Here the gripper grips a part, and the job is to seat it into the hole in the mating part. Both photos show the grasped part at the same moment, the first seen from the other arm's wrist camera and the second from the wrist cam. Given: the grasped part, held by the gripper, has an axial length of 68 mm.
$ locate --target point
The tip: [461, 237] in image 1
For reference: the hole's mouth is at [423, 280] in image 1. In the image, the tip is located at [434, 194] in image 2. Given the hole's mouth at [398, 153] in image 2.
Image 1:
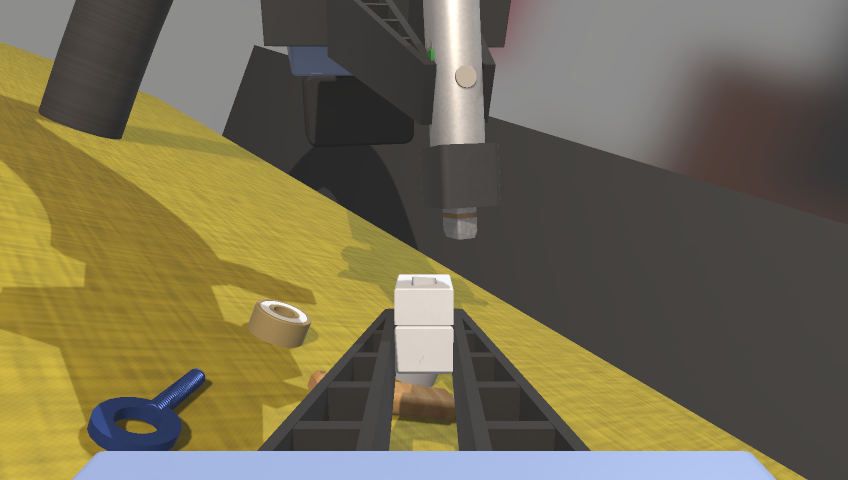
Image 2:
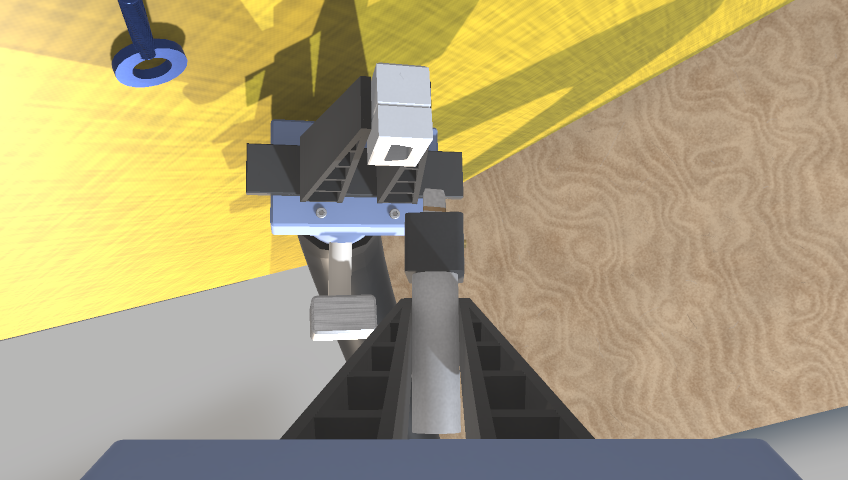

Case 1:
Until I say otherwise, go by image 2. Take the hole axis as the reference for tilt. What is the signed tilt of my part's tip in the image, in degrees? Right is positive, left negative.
3°
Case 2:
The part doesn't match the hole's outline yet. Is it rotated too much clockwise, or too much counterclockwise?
It's rotated too much counterclockwise.
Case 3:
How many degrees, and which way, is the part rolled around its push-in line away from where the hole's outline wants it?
16° counterclockwise.
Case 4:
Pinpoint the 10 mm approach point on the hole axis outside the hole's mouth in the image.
[400, 184]
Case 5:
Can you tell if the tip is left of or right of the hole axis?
right
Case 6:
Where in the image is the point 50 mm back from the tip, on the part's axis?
[436, 363]
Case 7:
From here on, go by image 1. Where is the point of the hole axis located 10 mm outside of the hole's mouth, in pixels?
[423, 246]
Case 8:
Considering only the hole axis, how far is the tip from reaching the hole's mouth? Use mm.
13 mm
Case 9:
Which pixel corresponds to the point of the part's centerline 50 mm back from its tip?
[453, 56]
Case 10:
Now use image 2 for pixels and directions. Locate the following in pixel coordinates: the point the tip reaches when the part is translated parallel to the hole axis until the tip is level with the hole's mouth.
[432, 155]
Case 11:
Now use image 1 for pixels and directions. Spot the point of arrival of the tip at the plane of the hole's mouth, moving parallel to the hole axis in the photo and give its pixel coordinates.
[461, 281]
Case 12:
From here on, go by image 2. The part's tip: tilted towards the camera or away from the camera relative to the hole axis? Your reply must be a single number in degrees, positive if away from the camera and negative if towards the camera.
+1
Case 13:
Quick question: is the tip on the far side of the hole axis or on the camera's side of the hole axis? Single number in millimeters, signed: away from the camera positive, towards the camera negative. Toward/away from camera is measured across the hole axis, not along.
+3
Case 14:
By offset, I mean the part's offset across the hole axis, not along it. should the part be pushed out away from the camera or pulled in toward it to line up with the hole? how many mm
pulled in toward the camera, 3 mm
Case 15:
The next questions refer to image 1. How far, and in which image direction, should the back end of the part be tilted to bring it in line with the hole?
3° to the right
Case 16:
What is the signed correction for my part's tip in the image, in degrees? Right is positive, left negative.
-3°
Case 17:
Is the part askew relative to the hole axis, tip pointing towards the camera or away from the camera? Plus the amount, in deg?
towards, 1°
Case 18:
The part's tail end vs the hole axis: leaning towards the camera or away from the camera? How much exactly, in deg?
away, 1°
